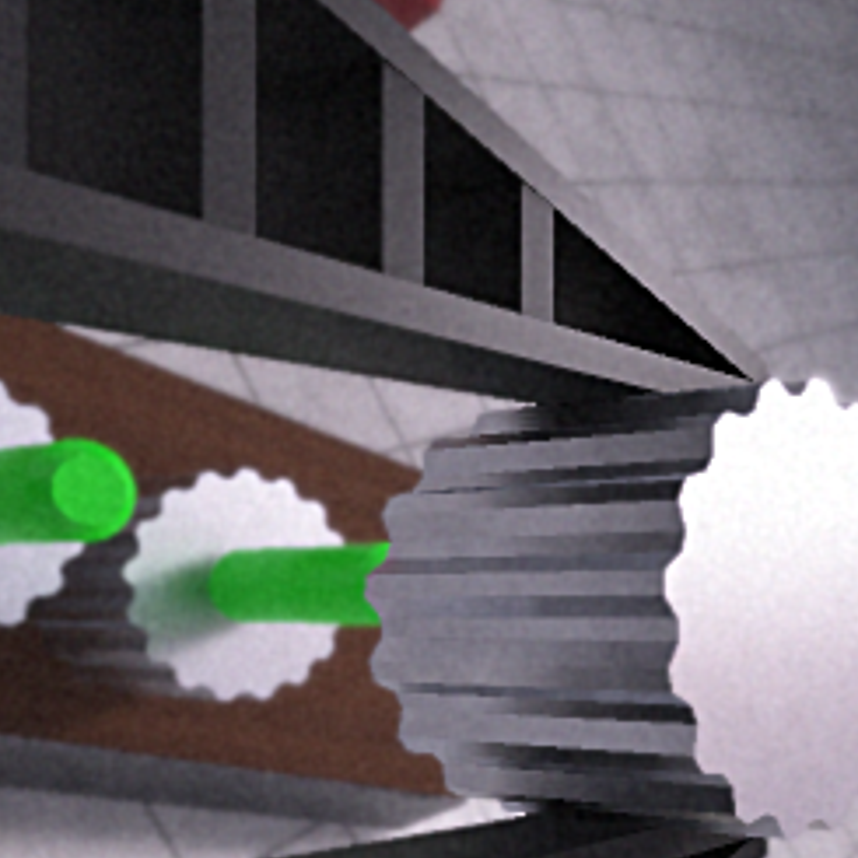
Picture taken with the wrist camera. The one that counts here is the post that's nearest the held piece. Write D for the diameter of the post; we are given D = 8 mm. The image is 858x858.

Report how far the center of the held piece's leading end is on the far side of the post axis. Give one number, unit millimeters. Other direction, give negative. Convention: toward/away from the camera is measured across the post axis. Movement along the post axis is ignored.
1.5
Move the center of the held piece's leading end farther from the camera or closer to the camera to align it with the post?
closer
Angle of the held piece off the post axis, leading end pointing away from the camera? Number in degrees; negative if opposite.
-2
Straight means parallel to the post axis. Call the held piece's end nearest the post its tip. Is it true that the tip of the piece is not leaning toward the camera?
No
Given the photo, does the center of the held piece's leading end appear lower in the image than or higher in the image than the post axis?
lower
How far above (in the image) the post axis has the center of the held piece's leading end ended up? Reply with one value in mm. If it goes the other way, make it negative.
-9.1
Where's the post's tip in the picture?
[89, 490]
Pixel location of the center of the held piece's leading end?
[540, 609]
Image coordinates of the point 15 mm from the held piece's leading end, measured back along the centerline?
[739, 609]
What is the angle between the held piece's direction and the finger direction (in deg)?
90
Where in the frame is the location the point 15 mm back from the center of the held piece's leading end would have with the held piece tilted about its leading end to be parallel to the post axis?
[733, 611]
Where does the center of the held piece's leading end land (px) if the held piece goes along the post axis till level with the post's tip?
[119, 606]
